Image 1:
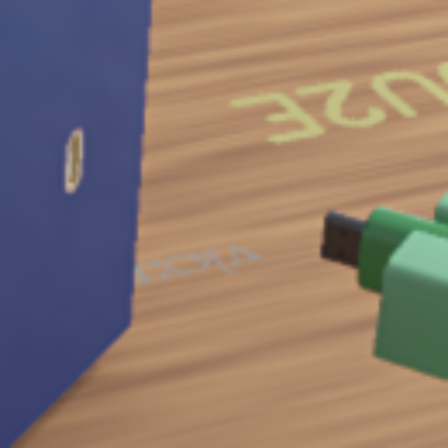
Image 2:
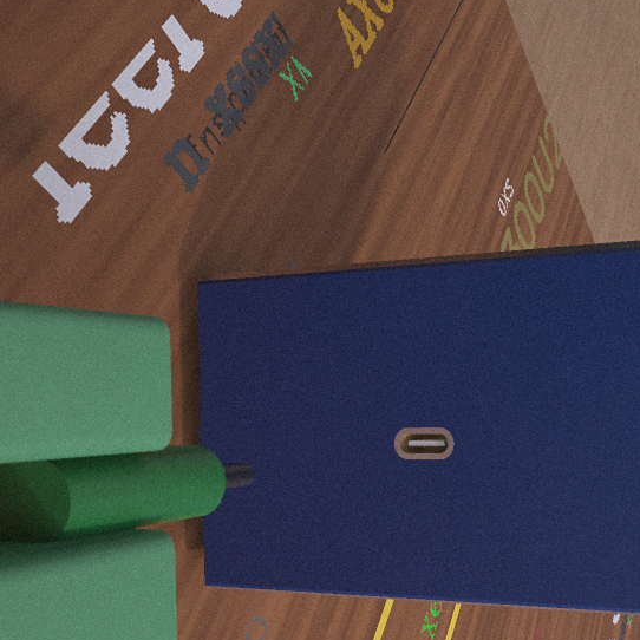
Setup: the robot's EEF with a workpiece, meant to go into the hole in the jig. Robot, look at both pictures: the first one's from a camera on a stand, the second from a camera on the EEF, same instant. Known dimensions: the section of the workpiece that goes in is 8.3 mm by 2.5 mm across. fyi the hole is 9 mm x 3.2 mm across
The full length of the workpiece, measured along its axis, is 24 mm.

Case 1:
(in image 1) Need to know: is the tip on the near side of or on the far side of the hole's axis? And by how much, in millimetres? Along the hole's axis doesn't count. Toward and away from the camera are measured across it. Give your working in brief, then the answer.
Image 1: tip at (324, 234), hole at (73, 161)
Image 2: tip at (226, 473), hole at (423, 443)
Let g be the gap along the axis, d the offset away from image 1's camera, and s the offset downward in image 1
s ≈ -0.6 mm
In image 1 it looks 39.7 mm out along the axis: 0.91 g + 0.41 d = 39.7
In image 2 it looks 0.8 mm across the axis (down is positive): 0.79 d - 0.61 s = 0.8
Solving: g = 43.4 mm, d = 0.5 mm
Answer: far side, 0.5 mm
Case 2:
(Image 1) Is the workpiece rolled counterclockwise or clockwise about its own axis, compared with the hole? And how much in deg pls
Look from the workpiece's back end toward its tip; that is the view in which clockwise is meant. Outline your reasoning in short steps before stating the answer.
Across its tip, its midline runs from (322, 256) to (327, 210)
Matched to the hole, that would run from (322, 256) to (327, 210)
So it's rolled about 0°
Answer: 0°
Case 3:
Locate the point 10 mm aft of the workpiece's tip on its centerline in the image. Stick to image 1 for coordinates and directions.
(386, 252)
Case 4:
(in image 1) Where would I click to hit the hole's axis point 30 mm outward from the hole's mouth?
(243, 213)
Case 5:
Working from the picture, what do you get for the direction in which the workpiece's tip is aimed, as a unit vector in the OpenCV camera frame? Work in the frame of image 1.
[-0.87, -0.28, 0.42]
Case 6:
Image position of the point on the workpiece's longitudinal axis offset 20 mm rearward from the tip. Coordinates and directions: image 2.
(61, 494)
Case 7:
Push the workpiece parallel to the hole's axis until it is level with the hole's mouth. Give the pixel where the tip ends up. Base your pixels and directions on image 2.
(424, 448)
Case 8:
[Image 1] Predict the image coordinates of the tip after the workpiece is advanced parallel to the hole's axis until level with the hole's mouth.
(76, 158)
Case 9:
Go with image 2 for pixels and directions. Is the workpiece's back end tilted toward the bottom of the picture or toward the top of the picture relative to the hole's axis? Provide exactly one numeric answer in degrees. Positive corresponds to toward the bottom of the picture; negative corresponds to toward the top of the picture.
0
